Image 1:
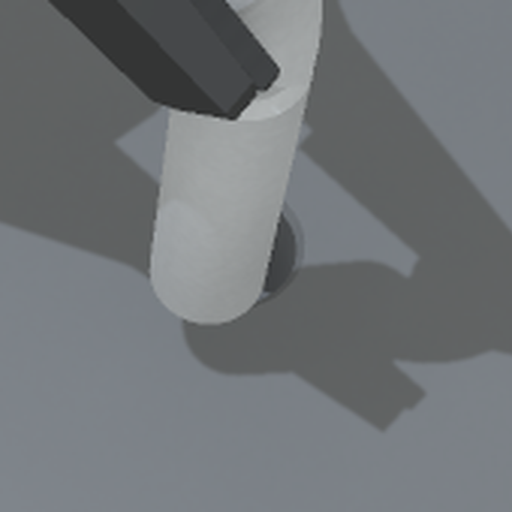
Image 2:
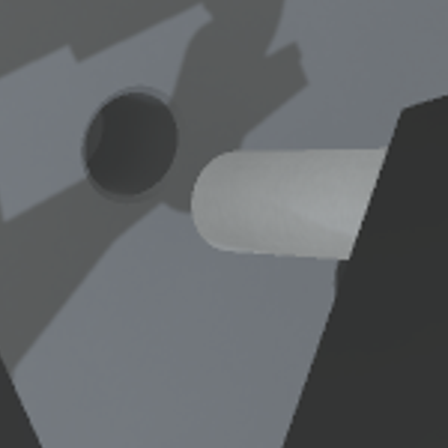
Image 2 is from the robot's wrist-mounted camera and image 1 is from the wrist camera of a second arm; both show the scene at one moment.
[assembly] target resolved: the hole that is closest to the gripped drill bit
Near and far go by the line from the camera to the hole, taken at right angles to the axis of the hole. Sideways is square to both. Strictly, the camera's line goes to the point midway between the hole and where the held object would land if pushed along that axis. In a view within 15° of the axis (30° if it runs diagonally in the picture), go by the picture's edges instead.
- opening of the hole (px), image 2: (135,144)
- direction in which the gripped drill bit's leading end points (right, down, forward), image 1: [-0.05, 0.28, 0.96]
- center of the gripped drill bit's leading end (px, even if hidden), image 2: (229,200)
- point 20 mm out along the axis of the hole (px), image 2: (230,163)
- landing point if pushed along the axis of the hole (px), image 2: (184,190)
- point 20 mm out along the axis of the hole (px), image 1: (237,135)
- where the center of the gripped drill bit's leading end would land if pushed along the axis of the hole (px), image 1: (207,324)
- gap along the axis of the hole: 10 mm

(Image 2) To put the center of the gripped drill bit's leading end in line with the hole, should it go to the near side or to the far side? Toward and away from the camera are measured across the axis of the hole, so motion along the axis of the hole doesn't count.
near side

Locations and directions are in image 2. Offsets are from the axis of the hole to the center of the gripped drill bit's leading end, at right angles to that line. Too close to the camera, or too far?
Too far.
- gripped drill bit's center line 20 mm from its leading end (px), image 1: (228,156)

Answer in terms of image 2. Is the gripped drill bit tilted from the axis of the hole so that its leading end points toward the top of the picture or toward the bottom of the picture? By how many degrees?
down, 6°
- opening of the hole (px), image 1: (237,246)
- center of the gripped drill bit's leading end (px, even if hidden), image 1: (206,276)
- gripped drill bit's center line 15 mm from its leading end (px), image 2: (309,202)
